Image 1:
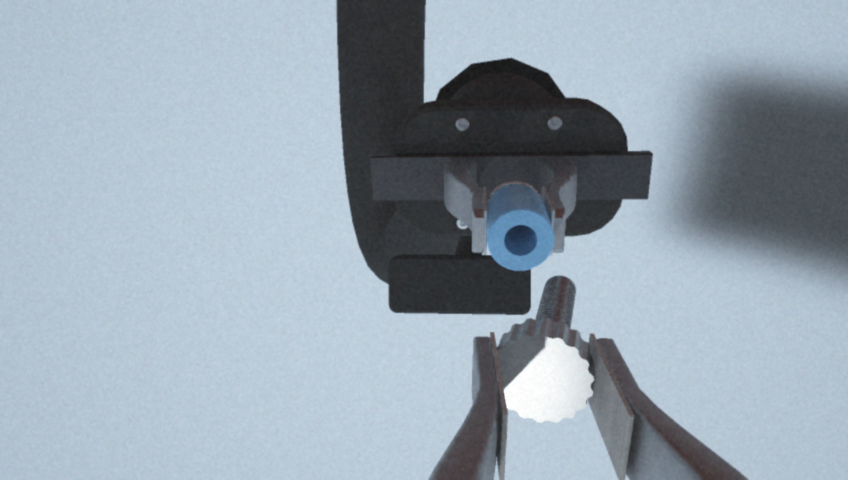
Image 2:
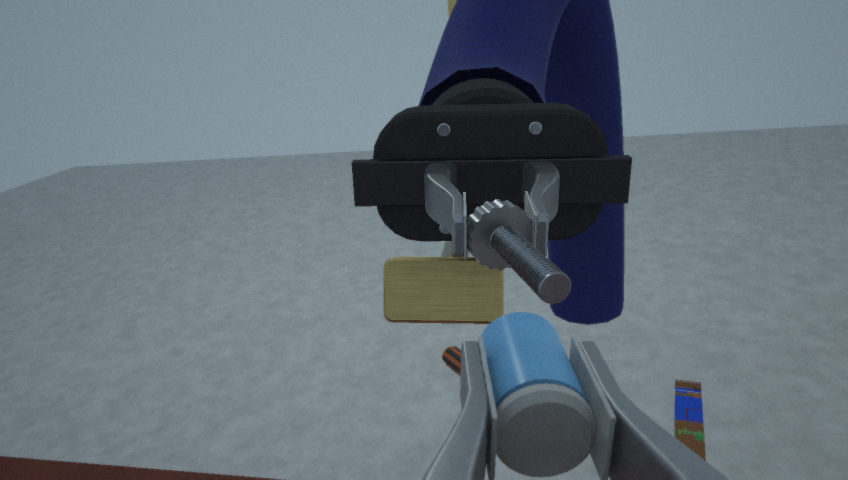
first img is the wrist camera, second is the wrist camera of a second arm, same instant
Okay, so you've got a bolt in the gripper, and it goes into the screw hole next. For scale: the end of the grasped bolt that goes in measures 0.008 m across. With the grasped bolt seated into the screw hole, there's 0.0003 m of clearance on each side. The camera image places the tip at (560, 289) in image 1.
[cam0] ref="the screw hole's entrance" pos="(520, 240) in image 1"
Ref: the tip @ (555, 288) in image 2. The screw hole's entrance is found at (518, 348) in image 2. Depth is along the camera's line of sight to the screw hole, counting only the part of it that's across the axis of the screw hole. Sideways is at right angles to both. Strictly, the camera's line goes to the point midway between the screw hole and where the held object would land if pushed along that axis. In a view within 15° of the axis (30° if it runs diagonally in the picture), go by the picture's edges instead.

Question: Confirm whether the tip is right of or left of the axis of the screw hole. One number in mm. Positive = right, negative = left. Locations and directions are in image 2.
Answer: 12.1
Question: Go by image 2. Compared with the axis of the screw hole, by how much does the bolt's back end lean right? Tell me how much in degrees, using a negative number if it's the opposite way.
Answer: -11
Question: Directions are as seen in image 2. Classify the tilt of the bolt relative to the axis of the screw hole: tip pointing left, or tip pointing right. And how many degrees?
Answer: Right, 11°
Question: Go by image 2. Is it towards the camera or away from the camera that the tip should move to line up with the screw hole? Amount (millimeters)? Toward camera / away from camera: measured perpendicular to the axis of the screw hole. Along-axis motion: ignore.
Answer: Away, 4.8 mm
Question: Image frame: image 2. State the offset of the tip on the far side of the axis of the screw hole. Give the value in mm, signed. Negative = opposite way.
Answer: -4.8
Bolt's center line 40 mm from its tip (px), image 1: (541, 376)
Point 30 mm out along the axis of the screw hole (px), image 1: (530, 289)
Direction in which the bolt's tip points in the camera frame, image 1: [0.30, -0.34, 0.89]
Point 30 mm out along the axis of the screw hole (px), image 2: (500, 289)
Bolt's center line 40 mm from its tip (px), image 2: (496, 232)
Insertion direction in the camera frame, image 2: [0.00, 0.34, -0.94]
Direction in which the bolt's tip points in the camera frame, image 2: [0.21, 0.33, -0.92]
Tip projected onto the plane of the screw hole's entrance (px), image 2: (565, 309)
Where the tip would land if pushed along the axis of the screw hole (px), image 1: (555, 273)
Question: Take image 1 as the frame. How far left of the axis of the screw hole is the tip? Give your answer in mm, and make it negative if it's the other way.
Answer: -6.5
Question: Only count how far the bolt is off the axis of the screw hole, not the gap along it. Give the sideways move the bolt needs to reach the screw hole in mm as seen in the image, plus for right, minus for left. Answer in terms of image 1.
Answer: -6.5 mm
